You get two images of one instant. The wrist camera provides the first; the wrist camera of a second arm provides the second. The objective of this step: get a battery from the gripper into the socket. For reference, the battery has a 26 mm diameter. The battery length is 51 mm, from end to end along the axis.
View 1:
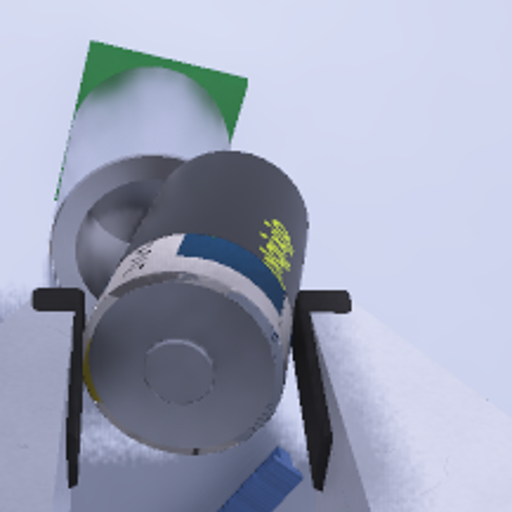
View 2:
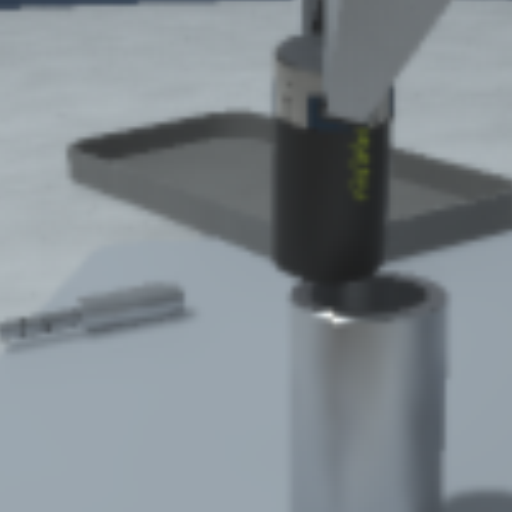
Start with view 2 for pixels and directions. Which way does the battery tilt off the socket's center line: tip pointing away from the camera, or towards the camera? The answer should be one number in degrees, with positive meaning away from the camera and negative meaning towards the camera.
11

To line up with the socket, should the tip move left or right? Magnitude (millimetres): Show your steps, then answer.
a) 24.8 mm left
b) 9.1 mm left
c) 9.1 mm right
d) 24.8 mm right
Tip at (328, 257), socket at (369, 293)
Gap along the axis ≈ 4.9 mm
Pushed straight in, it lands at (328, 277)
Its miss has a component of 40.6 px left
Scale that way ≈ 4.45 px/mm
Offset = 40.6 / 4.45 = 9.1 mm
Answer: c

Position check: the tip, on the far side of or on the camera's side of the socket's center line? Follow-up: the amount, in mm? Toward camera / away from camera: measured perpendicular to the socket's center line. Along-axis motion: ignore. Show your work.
View 2: tip at (328, 257), socket at (369, 293)
View 1: tip at (229, 225), socket at (151, 252)
Let g be the gap along the axis, d the offset away from view 2's camera, and s the offset to the right in view 2
s ≈ -9.1 mm
In view 2 it looks 8.1 mm out along the axis: 0.95 g + 0.31 d = 8.1
In view 1 it looks 13.0 mm across the axis (right is positive): 0.98 d - 0.22 s = 13.0
Solving: g = 4.9 mm, d = 11.2 mm
Answer: 11.2 mm to the far side

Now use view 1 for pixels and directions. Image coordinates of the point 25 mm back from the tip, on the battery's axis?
(208, 286)

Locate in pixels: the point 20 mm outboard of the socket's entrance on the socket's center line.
(153, 302)

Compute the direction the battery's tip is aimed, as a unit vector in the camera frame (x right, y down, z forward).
[0.23, -0.43, 0.87]

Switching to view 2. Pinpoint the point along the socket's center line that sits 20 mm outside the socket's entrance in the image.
(370, 206)

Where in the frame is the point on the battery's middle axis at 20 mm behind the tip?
(331, 178)

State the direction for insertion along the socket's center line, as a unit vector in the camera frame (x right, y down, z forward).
[0.00, 0.91, 0.41]

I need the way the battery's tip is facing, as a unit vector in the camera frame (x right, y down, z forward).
[-0.03, 0.81, 0.58]

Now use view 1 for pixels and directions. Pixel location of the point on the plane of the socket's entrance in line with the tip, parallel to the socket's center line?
(227, 214)

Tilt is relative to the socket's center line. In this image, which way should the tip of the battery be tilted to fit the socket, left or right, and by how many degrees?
Left, 11 degrees

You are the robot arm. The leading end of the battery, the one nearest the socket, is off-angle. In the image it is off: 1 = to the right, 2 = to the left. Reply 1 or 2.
1
